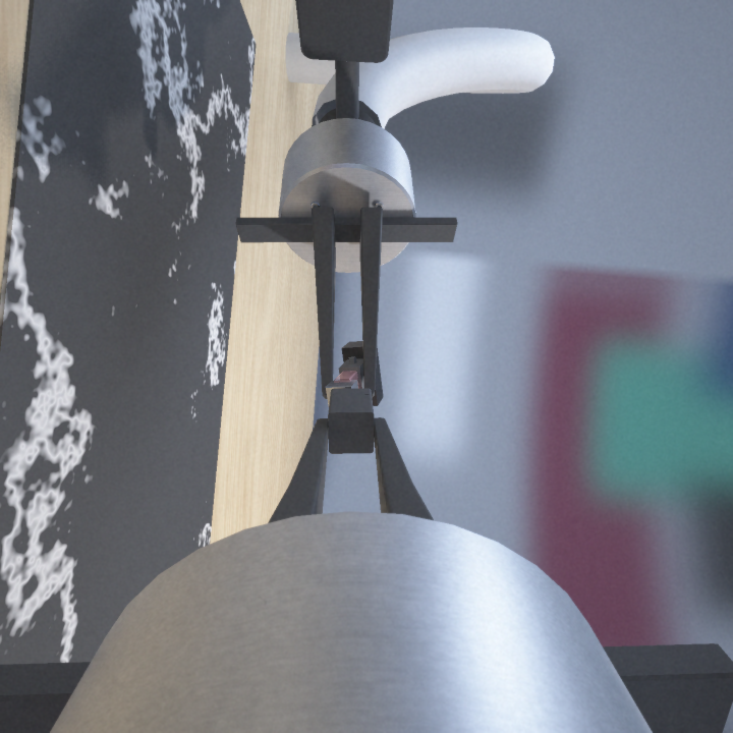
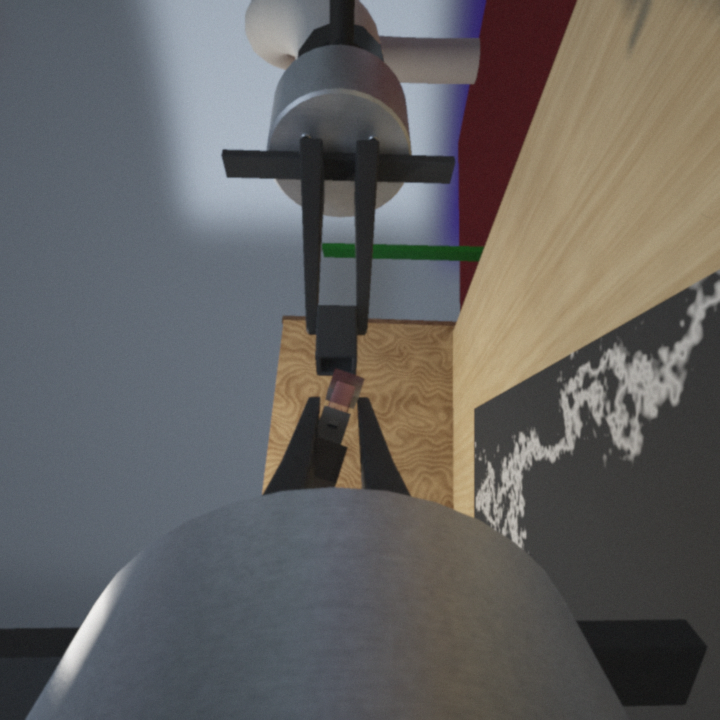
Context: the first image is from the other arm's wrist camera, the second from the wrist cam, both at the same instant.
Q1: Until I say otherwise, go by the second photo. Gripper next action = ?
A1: Swing the grasped component's tail end 17° right, pivoting on its tip. Twist it 8° counterclockwise, as seen from its tail end. Move the grasped component 4.6 mm left and 0.6 mm away from the camera. Then push it straight in.
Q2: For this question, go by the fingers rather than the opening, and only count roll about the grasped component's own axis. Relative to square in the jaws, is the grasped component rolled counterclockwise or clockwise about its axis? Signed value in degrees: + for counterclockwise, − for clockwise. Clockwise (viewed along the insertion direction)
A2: -7
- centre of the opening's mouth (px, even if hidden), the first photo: x=351, y=407
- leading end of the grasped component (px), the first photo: x=340, y=400
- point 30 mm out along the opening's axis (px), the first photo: x=351, y=382
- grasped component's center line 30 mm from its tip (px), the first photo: x=359, y=377
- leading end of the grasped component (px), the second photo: x=347, y=379
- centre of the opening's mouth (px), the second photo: x=336, y=366
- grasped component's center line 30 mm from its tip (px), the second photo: x=323, y=451
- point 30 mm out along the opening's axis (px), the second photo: x=335, y=438
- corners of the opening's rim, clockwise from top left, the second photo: x=320, y=358, x=352, y=358, x=351, y=373, x=321, y=373
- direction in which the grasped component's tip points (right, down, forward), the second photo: [0.27, -0.83, 0.49]
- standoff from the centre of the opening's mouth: 6.3 mm
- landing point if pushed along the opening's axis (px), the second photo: x=347, y=365
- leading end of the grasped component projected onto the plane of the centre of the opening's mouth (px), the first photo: x=339, y=405
